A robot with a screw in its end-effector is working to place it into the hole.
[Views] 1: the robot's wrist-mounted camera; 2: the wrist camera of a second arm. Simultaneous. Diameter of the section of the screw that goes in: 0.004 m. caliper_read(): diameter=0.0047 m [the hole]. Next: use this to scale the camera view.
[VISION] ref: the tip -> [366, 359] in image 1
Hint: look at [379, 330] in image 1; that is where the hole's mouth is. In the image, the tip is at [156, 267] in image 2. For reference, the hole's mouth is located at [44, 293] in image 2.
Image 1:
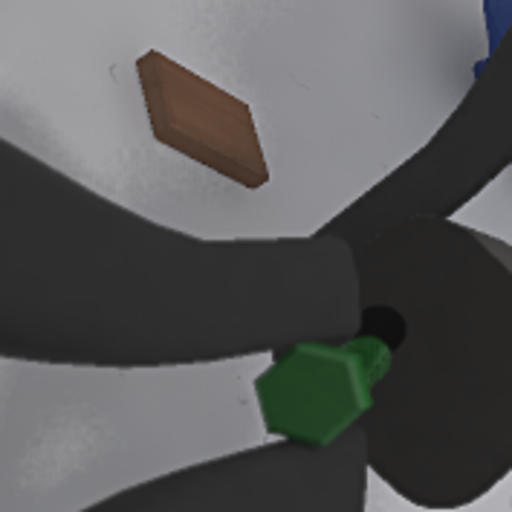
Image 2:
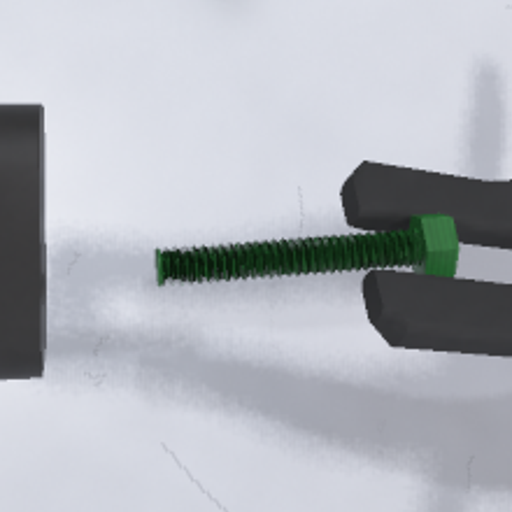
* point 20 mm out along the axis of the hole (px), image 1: [340, 337]
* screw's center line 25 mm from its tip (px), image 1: [320, 388]
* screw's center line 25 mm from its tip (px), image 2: [405, 248]
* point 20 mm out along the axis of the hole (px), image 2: [256, 286]
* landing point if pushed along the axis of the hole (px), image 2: [44, 270]
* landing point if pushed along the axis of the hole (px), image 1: [385, 353]
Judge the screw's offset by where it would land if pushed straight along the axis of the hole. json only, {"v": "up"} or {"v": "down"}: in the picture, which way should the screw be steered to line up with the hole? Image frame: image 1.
{"v": "up"}
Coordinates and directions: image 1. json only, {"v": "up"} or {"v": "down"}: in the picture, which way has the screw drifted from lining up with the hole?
{"v": "down"}
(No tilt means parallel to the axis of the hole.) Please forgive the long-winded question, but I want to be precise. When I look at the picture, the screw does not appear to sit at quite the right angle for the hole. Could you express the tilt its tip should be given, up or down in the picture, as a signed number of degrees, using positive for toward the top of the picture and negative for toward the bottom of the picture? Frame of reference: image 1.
-2°
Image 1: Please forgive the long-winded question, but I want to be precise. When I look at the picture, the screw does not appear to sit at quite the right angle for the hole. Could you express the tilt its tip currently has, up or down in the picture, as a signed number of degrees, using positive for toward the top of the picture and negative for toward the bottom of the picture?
+2°
